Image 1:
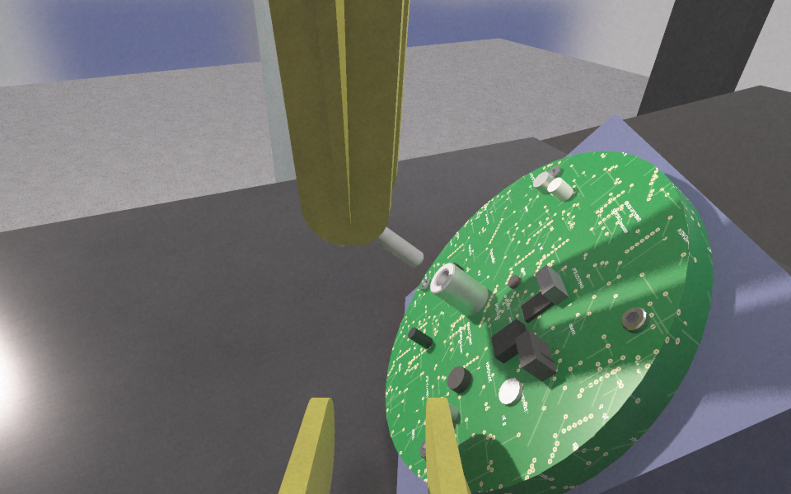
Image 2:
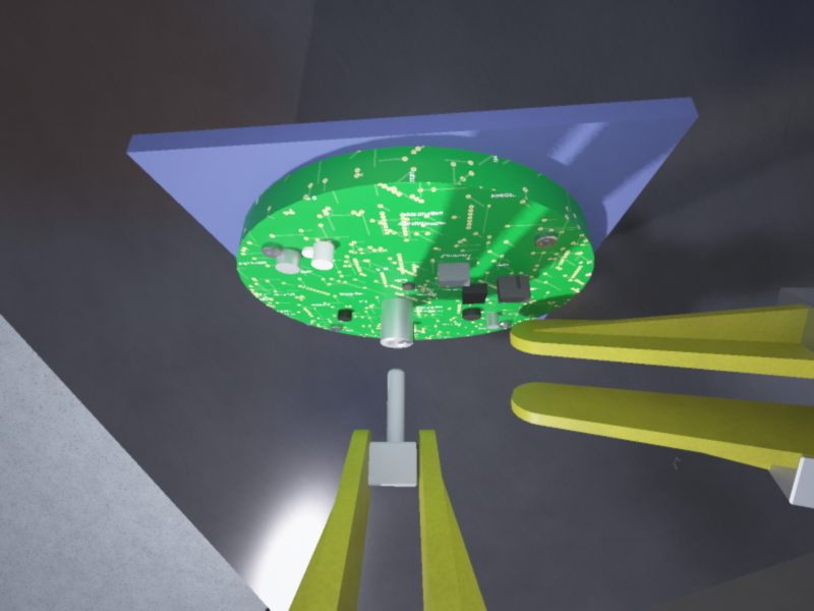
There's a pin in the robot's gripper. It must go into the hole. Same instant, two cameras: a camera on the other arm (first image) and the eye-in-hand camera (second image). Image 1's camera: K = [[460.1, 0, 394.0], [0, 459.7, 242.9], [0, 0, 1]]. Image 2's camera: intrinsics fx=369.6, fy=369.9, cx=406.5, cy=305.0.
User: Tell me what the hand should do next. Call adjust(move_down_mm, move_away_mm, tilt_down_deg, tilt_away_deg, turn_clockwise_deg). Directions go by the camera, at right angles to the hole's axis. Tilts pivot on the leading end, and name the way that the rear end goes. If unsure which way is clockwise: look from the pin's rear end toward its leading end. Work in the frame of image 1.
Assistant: adjust(0.0, 0.0, 0, 0, 0)
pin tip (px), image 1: (419, 261)
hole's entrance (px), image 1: (441, 277)
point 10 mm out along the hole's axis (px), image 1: (418, 261)
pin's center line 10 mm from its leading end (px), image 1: (395, 244)
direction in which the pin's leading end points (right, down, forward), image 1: [0.77, 0.54, 0.33]
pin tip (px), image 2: (396, 370)
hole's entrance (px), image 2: (396, 343)
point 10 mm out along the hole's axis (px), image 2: (396, 371)
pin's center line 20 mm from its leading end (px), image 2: (395, 429)
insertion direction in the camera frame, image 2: [0.01, -0.93, 0.37]
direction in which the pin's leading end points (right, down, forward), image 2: [0.00, -0.93, 0.37]
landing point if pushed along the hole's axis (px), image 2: (396, 343)
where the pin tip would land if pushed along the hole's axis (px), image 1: (441, 277)

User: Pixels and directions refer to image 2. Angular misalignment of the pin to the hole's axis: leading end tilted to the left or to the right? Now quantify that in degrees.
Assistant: 0°

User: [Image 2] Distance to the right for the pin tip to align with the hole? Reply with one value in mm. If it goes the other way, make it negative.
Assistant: 0.0
